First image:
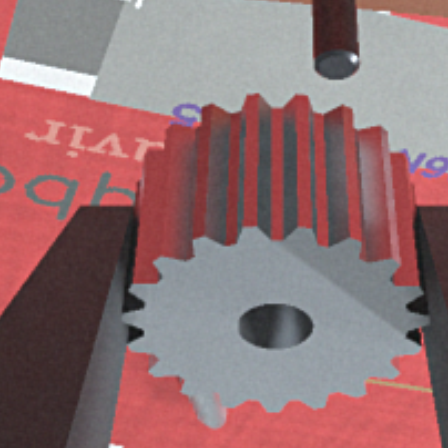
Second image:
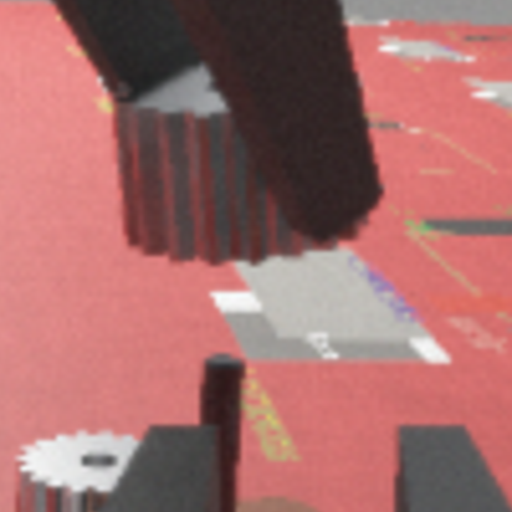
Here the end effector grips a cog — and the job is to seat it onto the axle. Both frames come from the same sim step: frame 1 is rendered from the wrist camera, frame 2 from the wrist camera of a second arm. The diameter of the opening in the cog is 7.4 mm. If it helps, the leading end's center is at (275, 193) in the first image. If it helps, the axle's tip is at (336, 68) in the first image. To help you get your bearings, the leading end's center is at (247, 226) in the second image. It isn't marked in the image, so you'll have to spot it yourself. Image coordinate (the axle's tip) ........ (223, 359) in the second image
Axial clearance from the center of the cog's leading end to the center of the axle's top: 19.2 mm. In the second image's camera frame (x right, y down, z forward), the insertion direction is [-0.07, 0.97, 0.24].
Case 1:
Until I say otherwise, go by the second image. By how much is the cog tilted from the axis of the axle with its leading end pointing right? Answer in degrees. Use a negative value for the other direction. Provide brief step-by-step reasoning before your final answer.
Leading end at (247, 226)
10 mm back along its center line: (241, 145)
If it were straight, that would be at (251, 144)
The difference has a component of 10.4 px left
At about 8.46 px/mm, that's 10.4 / 8.46 = 1.2 mm
Its back end leans asin(1.2 / 10) = 7° that way, so its leading end points right
So: 7
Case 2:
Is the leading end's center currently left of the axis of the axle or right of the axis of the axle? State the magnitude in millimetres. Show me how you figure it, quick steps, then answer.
Leading end at (247, 226), axle at (223, 359)
Gap along the axis ≈ 19.2 mm
Pushed straight on, it lands at (238, 378)
Its miss has a component of 15.1 px right
Scale that way ≈ 7.99 px/mm
Offset = 15.1 / 7.99 = 1.9 mm
So: 1.9 mm right
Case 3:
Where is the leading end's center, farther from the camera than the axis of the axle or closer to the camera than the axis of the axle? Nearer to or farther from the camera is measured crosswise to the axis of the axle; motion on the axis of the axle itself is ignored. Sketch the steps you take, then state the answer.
The second image: leading end at (247, 226), axle at (223, 359)
The first image: leading end at (275, 193), axle at (336, 68)
Let g be the gap along the axis, d the offset away from the second image's camera, and s the offset to the right in the second image
s ≈ 1.9 mm
In the second image it looks 16.0 mm out along the axis: 0.95 g + 0.31 d = 16.0
In the first image it looks -7.1 mm across the axis (right is positive): 0.84 d - 0.54 s = -7.1
Solving: g = 19.2 mm, d = -7.2 mm
So: closer
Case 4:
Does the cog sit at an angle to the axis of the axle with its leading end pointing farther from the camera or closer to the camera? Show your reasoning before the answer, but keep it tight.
If it were straight, the cog would be seen about 77° from end-on
It's seen about 73° from end-on
Its back end leans 77 - 73 = 4° closer to the camera, so its leading end points farther from the camera
So: farther
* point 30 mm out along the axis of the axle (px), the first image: (346, 292)
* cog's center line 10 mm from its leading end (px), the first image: (275, 267)
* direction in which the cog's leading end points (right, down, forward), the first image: [0.00, -0.67, 0.74]
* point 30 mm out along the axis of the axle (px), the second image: (237, 126)
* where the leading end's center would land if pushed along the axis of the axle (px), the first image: (275, 57)
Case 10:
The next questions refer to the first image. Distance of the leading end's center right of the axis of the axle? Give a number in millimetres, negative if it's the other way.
-7.2
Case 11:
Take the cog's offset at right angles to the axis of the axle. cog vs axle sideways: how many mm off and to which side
7.2 mm, left
